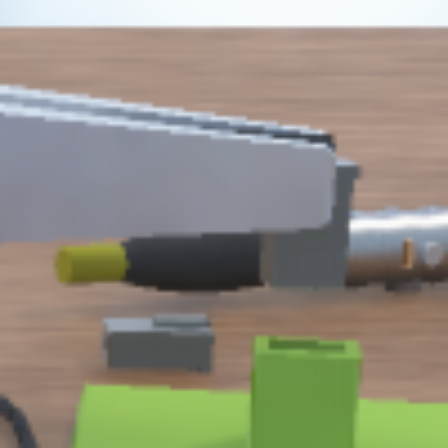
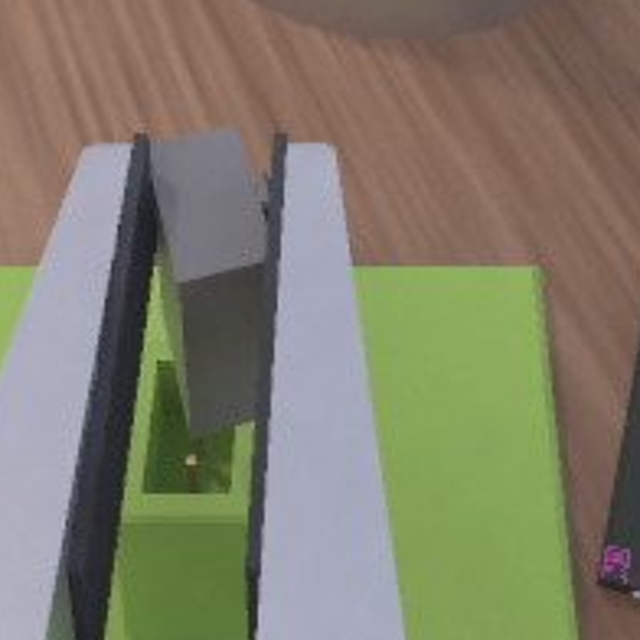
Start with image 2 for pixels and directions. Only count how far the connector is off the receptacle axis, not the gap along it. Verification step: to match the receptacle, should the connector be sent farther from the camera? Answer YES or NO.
YES

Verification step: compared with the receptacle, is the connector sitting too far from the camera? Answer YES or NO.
NO

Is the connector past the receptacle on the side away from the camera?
No

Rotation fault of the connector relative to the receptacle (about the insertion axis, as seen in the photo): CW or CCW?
CCW

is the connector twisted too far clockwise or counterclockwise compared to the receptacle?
counterclockwise

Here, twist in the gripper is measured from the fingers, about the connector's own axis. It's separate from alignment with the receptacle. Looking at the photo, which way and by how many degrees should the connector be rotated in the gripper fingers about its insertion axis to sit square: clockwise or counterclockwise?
clockwise, 17°

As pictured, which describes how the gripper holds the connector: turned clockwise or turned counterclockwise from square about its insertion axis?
It's held turned counterclockwise from square.

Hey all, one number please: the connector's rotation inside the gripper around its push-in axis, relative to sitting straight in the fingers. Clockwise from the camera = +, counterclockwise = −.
-17°

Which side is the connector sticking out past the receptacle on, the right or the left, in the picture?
right

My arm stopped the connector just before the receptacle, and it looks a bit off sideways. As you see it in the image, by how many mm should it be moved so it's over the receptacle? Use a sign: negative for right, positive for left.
+2.3 mm
